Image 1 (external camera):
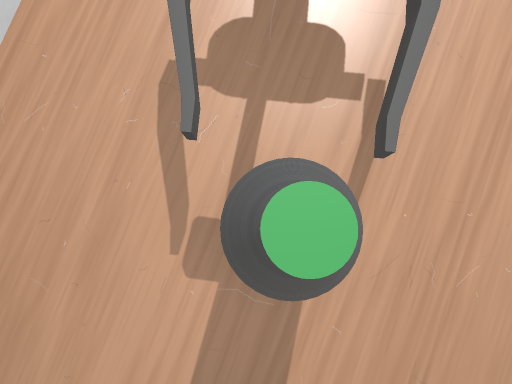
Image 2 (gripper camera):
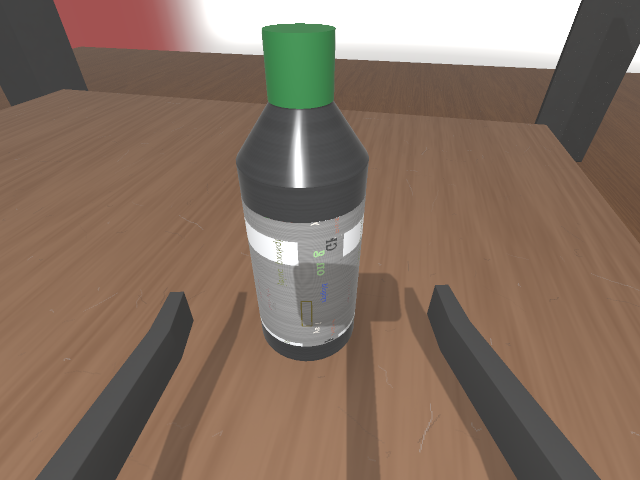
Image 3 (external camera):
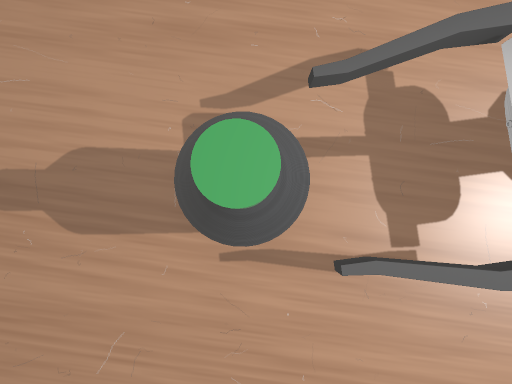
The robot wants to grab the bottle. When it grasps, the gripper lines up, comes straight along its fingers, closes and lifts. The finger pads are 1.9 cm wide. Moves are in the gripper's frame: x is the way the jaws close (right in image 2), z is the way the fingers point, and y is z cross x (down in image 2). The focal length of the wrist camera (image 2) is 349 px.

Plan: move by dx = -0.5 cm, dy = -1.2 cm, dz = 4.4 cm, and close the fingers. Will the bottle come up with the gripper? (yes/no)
yes

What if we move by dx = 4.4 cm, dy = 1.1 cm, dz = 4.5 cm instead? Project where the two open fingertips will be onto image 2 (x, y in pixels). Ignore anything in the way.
(291, 257) and (479, 253)

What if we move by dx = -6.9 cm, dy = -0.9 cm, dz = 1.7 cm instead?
(44, 269) and (279, 264)
